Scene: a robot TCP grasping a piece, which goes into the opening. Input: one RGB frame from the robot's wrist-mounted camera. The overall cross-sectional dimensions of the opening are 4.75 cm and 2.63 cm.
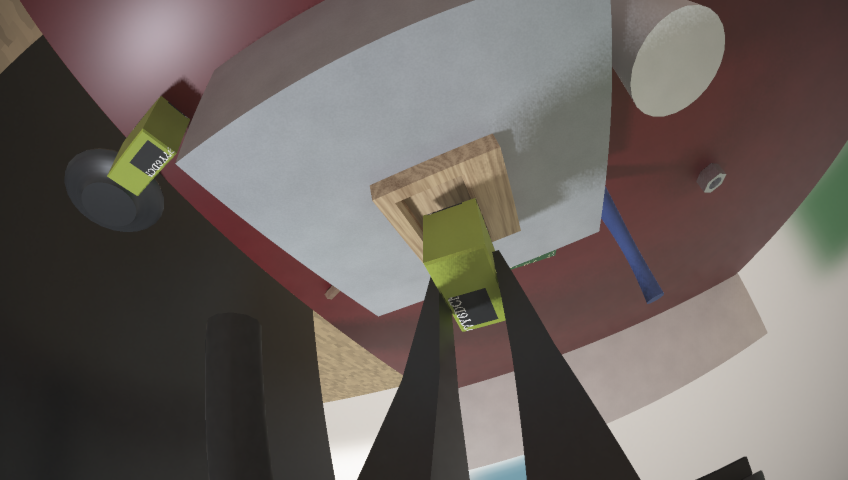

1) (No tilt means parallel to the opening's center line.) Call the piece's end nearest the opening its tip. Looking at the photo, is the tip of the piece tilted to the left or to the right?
To the right.

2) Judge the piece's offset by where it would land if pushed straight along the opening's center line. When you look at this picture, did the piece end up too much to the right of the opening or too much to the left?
right

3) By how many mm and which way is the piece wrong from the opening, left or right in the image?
4.0 mm right

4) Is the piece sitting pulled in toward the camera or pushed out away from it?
Pushed out away from the camera, 8.2 mm.

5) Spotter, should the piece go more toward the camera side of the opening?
Yes

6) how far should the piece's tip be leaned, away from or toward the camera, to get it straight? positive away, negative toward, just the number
-20°

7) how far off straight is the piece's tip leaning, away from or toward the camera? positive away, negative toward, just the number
+20°

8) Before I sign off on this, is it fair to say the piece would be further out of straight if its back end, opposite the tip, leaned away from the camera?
No
